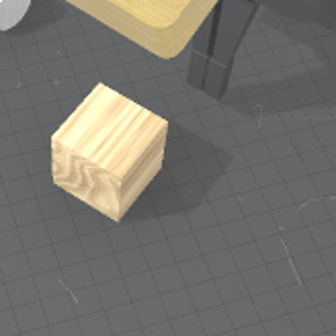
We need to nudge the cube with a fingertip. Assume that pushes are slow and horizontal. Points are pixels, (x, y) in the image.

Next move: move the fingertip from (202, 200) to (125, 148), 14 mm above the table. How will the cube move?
It slides, and turns counterclockwise by about 25° (seen from above).
